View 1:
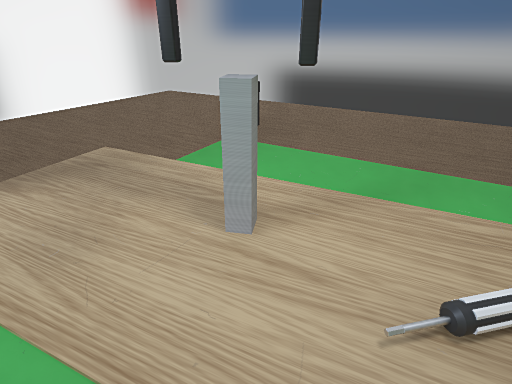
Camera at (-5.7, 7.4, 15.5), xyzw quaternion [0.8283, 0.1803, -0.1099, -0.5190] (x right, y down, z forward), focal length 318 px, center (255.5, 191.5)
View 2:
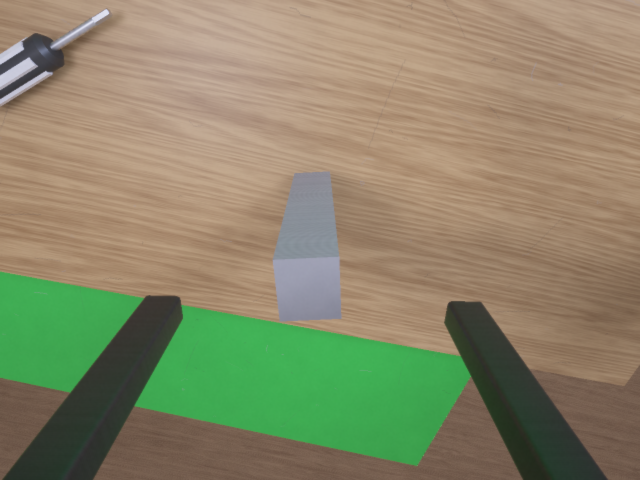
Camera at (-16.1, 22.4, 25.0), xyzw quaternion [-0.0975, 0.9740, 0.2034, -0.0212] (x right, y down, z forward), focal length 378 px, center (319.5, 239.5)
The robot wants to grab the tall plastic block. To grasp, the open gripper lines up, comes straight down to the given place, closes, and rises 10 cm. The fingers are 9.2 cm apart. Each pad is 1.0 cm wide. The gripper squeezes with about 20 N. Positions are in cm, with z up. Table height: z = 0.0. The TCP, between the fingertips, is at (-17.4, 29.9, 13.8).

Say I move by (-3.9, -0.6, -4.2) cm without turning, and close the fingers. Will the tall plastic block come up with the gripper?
No
